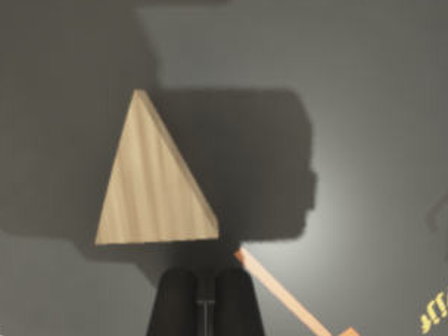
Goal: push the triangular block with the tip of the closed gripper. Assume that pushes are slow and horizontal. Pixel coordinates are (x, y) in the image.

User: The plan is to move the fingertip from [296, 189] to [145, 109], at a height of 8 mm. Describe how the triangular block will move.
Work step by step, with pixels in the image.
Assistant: In the image, it goes mostly left.
The center of mass is at [151, 187].
The push's line passes above the center of mass.
Pushing left, above the center of mass, turns it counterclockwise.
Answer: It slides, and turns counterclockwise by about 25° (seen from above).
